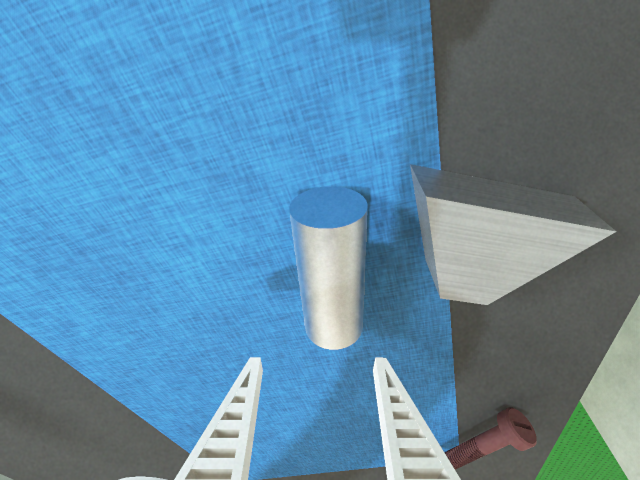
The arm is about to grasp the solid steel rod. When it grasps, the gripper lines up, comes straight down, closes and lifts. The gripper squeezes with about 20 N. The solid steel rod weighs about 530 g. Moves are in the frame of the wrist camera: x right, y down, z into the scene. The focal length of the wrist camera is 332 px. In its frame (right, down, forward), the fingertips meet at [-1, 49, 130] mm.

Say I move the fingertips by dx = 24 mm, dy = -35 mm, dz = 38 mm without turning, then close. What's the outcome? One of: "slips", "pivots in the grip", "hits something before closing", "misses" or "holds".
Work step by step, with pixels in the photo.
Open fingertips: [321, 266] and [408, 266]
Their height above the table: 12 mm
Way in: a finger hits the solid steel rod at [321, 289].
Answer: hits something before closing
